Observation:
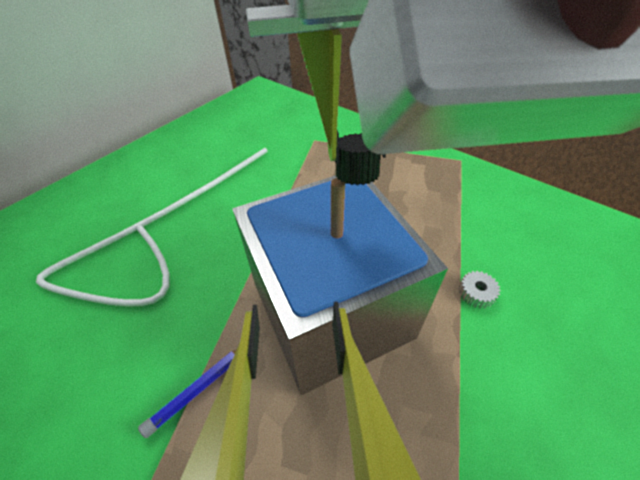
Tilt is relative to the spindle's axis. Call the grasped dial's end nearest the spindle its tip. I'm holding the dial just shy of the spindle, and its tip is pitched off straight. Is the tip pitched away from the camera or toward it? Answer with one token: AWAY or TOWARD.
TOWARD

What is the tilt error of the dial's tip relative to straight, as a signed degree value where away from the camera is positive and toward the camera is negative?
-10.2°

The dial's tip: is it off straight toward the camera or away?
Toward, by 10.2°.

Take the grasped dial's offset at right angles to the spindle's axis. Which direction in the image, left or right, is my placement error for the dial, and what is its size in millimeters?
Right, 11.0 mm

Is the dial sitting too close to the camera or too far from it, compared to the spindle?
Too far

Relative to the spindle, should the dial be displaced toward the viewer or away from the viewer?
Toward the viewer

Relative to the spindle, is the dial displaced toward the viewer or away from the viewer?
Away from the viewer
